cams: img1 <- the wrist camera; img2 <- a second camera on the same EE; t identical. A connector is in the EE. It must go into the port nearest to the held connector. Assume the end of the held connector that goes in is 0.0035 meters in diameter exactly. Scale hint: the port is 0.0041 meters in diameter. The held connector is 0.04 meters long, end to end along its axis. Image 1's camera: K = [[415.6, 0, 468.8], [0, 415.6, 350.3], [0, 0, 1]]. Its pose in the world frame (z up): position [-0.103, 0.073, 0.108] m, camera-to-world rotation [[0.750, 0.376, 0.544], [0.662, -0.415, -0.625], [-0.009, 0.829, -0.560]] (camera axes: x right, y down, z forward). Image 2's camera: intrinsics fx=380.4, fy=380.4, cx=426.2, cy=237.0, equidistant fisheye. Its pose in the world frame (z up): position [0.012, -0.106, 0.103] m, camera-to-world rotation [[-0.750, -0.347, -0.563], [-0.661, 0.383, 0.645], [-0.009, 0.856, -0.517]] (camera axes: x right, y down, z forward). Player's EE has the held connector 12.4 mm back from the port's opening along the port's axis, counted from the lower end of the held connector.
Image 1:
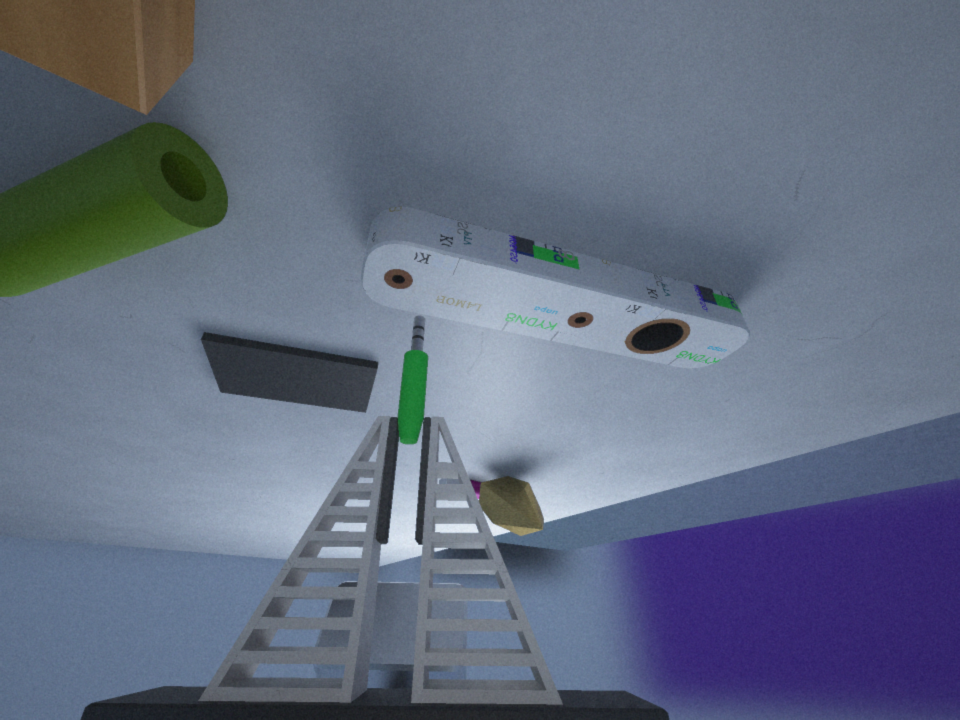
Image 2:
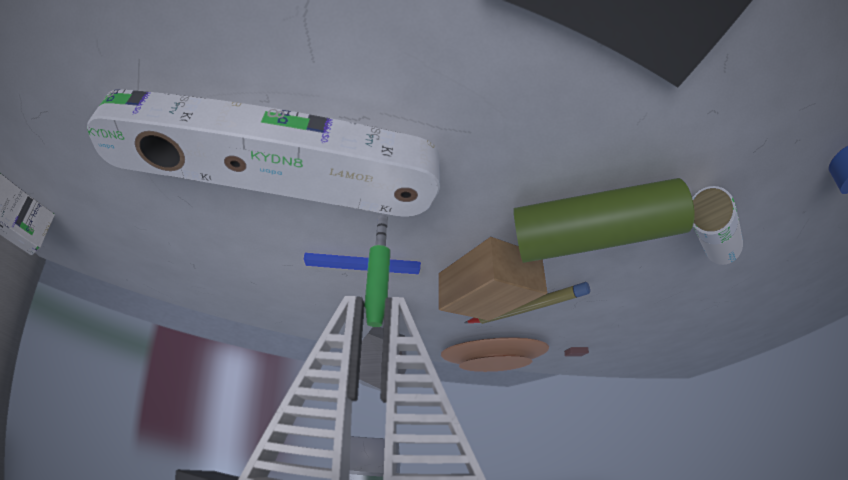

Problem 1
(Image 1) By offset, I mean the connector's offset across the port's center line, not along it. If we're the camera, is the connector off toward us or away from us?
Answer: away from us
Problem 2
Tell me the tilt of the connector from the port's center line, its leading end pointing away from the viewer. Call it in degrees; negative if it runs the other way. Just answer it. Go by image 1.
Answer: -1.4
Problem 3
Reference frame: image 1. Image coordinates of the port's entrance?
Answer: (398, 279)
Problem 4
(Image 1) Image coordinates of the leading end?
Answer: (419, 317)
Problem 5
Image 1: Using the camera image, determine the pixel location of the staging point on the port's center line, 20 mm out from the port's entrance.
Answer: (391, 329)
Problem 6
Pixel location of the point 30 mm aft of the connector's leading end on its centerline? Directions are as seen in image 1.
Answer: (411, 406)
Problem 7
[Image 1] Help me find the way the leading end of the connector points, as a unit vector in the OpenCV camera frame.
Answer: [0.01, -0.84, 0.54]
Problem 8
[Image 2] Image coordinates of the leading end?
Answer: (383, 216)
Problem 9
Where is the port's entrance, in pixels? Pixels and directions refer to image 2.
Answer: (405, 194)
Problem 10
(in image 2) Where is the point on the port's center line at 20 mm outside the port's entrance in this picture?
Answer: (403, 240)
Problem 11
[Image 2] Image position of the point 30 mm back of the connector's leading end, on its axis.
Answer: (376, 295)
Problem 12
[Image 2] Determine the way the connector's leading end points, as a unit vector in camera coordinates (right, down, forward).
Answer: [0.01, -0.84, 0.54]
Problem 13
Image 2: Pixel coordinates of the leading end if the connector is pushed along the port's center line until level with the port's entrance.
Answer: (385, 188)
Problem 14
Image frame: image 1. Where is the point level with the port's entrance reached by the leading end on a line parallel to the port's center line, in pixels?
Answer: (422, 287)
